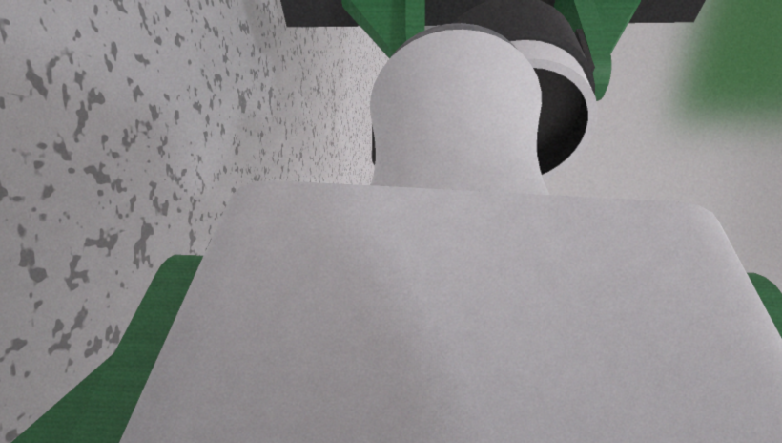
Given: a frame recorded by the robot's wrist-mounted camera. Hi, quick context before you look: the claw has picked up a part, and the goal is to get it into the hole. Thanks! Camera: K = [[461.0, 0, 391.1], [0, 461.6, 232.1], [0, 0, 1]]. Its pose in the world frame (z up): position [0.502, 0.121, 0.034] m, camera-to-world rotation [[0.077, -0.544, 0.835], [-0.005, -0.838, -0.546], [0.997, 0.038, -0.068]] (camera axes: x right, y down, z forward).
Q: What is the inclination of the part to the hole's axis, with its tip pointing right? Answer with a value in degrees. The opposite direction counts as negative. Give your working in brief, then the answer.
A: Tip at (453,94)
50 mm back along its center line: (456,305)
If it were straight, that would be at (471,305)
The difference has a component of 14.5 px left
At about 7.75 px/mm, that's 14.5 / 7.75 = 1.9 mm
Its back end leans asin(1.9 / 50) = 2° that way, so its tip points right
Final answer: 2

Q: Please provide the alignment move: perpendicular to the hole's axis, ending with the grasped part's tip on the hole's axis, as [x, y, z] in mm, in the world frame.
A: [3.2, -10.1, 14.6]

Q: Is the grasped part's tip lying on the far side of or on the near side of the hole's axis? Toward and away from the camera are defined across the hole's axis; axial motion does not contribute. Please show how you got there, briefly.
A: Tip at (453,94), hole at (515,131)
Gap along the axis ≈ 2.4 mm
Pushed straight in, it lands at (452,88)
Its miss has a component of 55.8 px to the near side
Scale that way ≈ 3.98 px/mm
Offset = 55.8 / 3.98 = 14.0 mm
Final answer: near side

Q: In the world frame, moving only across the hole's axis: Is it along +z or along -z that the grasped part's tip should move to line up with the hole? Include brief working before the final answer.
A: Move right ≈ 11.4 mm, along [-0.04, 0.26, 0.97]
Move to the far side ≈ 14.0 mm, along [0.26, -0.93, 0.26]
z: 11.4 × 0.97 + 14.0 × 0.26 = 14.7 mm
Final answer: +z

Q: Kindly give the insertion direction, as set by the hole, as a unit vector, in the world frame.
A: [0.96, 0.26, -0.03]

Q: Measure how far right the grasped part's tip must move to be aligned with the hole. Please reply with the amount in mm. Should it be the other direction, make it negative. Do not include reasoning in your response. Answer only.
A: 11.4

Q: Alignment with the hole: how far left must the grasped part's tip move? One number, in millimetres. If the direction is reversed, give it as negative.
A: -11.4

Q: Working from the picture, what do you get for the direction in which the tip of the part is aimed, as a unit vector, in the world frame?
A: [0.97, 0.26, 0.01]
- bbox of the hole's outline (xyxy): [447, 68, 587, 182]
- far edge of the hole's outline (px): (521,181)
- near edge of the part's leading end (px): (438,26)
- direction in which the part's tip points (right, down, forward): [0.08, -0.74, 0.66]
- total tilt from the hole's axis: 2°
